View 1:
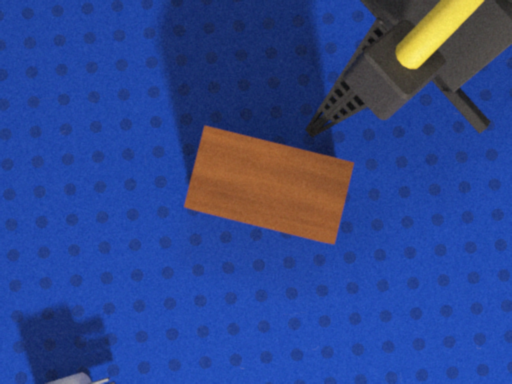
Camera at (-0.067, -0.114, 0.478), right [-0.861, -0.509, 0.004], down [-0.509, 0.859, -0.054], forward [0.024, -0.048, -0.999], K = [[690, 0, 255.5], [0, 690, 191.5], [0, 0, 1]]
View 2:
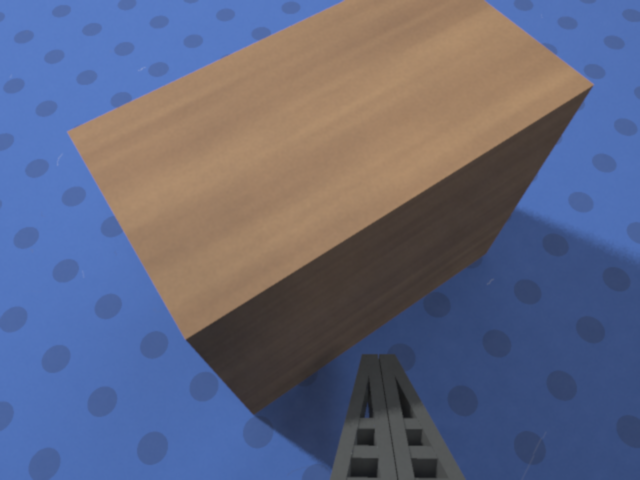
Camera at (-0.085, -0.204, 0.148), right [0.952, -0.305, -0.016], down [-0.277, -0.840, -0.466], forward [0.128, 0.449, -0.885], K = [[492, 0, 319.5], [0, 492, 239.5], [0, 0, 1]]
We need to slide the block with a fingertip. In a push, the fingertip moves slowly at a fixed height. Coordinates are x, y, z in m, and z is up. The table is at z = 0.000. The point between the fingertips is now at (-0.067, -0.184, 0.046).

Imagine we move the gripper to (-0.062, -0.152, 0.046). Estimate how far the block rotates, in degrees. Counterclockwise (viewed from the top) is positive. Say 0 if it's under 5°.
0

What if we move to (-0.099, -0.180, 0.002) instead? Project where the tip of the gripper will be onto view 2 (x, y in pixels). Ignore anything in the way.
(254, 422)

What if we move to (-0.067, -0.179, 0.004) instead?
(358, 384)

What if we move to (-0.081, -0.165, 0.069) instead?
(279, 256)

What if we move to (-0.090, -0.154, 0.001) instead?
(262, 330)

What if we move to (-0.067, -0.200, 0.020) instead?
(394, 455)

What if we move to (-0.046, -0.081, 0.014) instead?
(324, 98)
